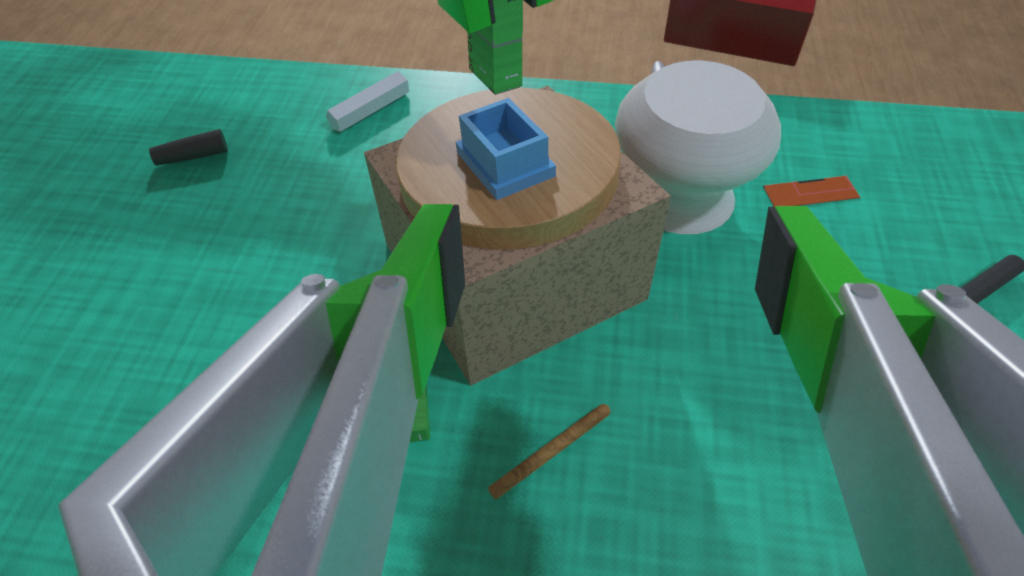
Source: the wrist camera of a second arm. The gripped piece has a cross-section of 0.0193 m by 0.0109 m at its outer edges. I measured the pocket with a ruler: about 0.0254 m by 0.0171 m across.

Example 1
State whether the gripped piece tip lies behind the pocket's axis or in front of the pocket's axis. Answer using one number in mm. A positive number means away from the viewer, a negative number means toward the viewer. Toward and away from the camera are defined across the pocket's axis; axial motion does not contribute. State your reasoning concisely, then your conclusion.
Tip at x=495, y=79, pocket at x=502, y=125
Gap along the axis ≈ 19.8 mm
Pushed straight in, it lands at x=499, y=126
Its miss has a component of 0.4 px toward the viewer
Scale that way ≈ 1.58 px/mm
Offset = 0.4 / 1.58 = 0.3 mm
Answer: -0.3
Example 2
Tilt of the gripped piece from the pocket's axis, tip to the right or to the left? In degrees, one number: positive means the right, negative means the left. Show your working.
Tip at x=495, y=79
20 mm back along its center line: x=494, y=25
If it were straight, that would be at x=490, y=26
The difference has a component of 3.3 px to the right
At about 3.02 px/mm, that's 3.3 / 3.02 = 1.1 mm
Its back end leans asin(1.1 / 20) = 3° that way, so its tip points to the left
Answer: -3
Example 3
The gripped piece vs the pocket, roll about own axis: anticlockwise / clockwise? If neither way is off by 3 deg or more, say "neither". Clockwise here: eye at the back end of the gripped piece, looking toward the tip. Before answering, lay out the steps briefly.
Across its tip, its midline runs from x=483, y=83 to x=506, y=76
Matched to the pocket, that would run from x=483, y=83 to x=506, y=76
So it's rolled about 0°
Answer: neither
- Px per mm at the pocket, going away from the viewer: 1.6
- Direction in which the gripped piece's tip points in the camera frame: [0.00, 0.68, 0.73]
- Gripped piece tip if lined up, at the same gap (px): x=498, y=79
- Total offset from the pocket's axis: 1.2 mm
